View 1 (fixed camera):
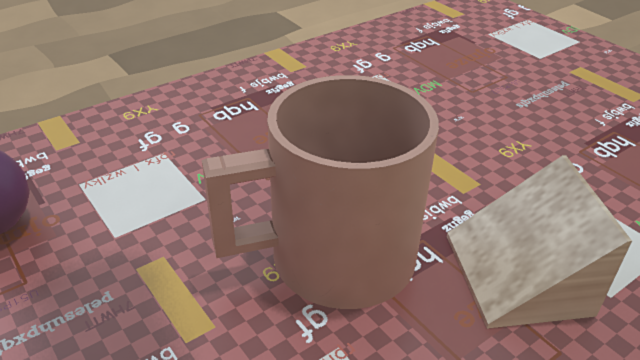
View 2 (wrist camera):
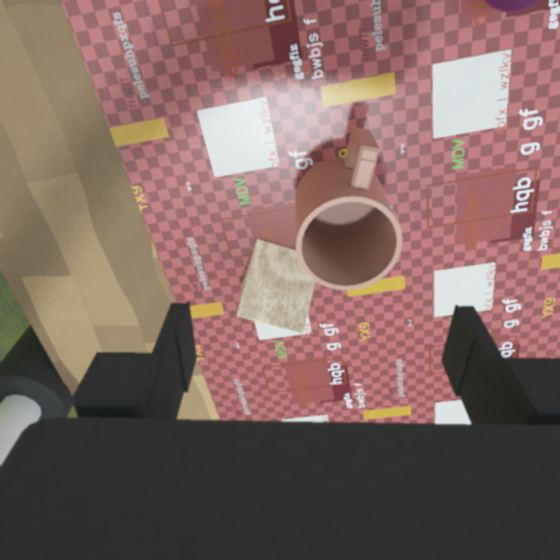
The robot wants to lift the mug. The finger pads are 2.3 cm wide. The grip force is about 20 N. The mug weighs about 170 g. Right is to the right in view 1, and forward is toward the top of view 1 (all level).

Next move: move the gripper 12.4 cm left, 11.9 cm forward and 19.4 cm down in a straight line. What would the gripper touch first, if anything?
Nothing
